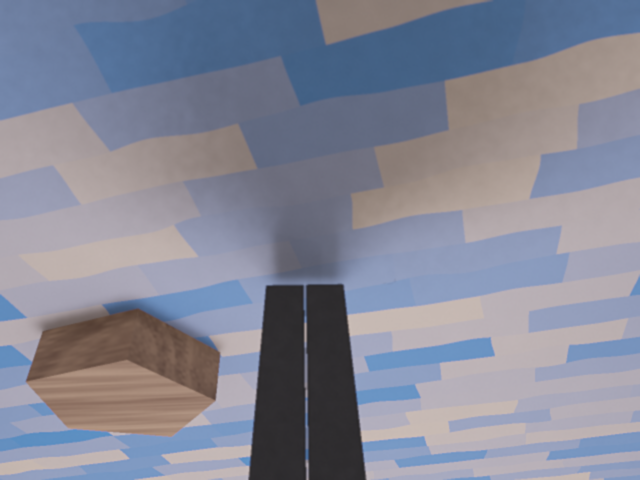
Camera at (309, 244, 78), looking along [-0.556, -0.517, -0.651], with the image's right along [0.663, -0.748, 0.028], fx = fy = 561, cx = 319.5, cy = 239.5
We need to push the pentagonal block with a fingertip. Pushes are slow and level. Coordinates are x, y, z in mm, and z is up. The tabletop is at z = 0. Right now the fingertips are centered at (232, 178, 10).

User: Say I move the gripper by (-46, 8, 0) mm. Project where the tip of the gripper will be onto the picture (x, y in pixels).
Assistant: (161, 374)

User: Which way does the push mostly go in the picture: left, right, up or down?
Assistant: left

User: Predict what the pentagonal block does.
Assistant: It slides along with almost no turn.

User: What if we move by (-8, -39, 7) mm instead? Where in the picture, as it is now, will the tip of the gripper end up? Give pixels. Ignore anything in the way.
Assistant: (401, 397)

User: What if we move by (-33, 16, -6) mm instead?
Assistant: (167, 323)

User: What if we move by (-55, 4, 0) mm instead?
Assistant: (160, 391)

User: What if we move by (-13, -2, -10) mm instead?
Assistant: (276, 299)
